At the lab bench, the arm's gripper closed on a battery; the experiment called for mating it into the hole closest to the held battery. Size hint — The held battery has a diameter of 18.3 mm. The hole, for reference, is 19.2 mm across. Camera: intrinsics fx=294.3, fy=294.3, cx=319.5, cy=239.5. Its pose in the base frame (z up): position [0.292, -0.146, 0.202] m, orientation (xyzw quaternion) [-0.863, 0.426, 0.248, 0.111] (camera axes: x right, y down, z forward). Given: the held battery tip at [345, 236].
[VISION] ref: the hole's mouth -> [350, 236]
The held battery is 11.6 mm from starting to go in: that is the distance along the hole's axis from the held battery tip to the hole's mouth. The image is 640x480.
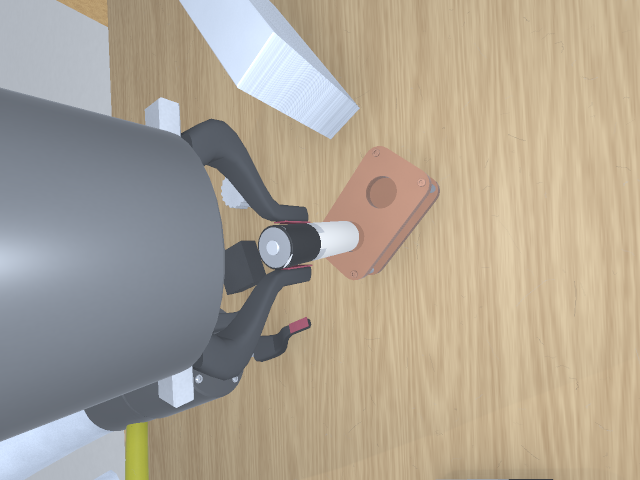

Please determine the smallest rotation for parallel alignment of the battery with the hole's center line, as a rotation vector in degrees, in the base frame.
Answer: [-2, 3, 0]
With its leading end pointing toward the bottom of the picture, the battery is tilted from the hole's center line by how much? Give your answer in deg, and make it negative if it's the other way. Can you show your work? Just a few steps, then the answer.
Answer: Leading end at [345, 236]
50 mm back along its center line: [295, 244]
If it were straight, that would be at [295, 237]
The difference has a component of 6.9 px toward the bottom of the picture
At about 2.23 px/mm, that's 6.9 / 2.23 = 3.1 mm
Its back end leans asin(3.1 / 50) = 4° that way, so its leading end points toward the top of the picture
Final answer: -4
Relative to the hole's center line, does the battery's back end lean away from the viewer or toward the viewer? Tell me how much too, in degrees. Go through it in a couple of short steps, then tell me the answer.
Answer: Leading end at [345, 236]
50 mm back along its center line: [295, 244]
If it were straight, that would be at [295, 237]
The difference has a component of 0.4 px toward the viewer
At about 1.8 px/mm, that's 0.4 / 1.8 = 0.2 mm
Its back end leans asin(0.2 / 50) = 0° that way
Final answer: 0°
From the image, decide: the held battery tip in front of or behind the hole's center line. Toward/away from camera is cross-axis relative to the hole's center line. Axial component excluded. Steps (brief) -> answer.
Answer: Leading end at [345, 236], hole at [350, 236]
Gap along the axis ≈ 11.6 mm
Pushed straight in, it lands at [353, 236]
Its miss has a component of 3.5 px toward the viewer
Scale that way ≈ 1.44 px/mm
Offset = 3.5 / 1.44 = 2.4 mm
Final answer: In front
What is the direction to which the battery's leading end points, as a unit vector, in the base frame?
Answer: [0.05, 0.04, -1.00]
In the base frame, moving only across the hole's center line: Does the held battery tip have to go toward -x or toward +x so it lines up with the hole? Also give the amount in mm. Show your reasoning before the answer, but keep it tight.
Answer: Move toward the bottom of the picture ≈ 0.3 mm, along [-0.78, -0.62, 0.00]
Move away from the viewer ≈ 2.4 mm, along [-0.62, 0.78, 0.00]
x: 0.3 × -0.78 + 2.4 × -0.62 = -1.7 mm
Final answer: 1.7 mm -x
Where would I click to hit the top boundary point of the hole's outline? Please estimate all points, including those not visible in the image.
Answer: [349, 221]
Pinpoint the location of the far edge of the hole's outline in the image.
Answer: [336, 237]
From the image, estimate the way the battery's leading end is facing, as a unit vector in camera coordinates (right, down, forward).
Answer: [0.52, -0.08, 0.85]
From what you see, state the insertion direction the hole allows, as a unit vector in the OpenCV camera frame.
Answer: [0.52, -0.02, 0.85]
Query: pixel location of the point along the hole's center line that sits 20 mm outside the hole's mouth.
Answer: [334, 237]
